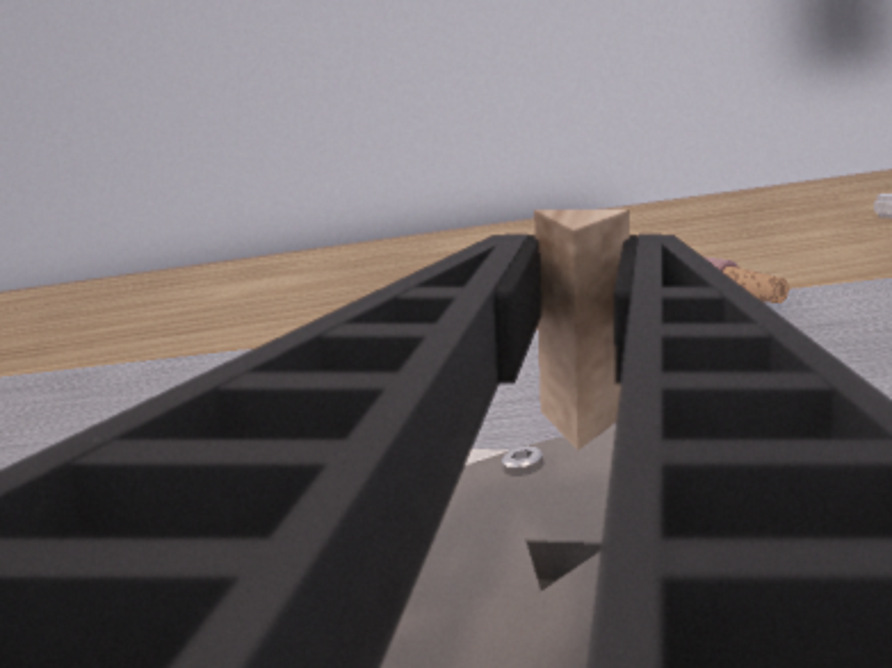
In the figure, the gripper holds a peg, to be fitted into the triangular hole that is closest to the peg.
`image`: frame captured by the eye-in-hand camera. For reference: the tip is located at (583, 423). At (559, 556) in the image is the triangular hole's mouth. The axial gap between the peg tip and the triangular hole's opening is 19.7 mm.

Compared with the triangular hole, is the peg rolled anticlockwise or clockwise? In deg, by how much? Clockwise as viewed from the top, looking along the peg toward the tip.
Anticlockwise, 12°
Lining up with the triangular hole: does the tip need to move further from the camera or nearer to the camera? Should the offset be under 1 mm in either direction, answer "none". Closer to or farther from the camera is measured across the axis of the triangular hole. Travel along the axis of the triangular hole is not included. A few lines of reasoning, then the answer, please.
Tip at (583, 423), triangular hole at (559, 556)
Gap along the axis ≈ 19.7 mm
Pushed straight in, it lands at (600, 561)
Its miss has a component of 12.4 px nearer to the camera
Scale that way ≈ 4.21 px/mm
Offset = 12.4 / 4.21 = 2.9 mm
=> Further
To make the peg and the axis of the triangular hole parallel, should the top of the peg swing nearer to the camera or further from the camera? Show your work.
If it were straight, the peg would be seen about 66° from end-on
It's seen about 63° from end-on
Its top leans 66 - 63 = 3° nearer to the camera, so its tip points further from the camera
=> Further
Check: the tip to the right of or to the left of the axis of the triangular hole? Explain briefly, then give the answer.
Tip at (583, 423), triangular hole at (559, 556)
Gap along the axis ≈ 19.7 mm
Pushed straight in, it lands at (600, 561)
Its miss has a component of 39.7 px to the right
Scale that way ≈ 7.48 px/mm
Offset = 39.7 / 7.48 = 5.3 mm
=> Right
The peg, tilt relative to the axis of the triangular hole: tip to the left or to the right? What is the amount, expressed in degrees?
Left, 5°
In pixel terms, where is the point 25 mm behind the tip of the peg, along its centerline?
(579, 238)
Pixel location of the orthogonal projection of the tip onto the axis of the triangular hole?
(541, 421)
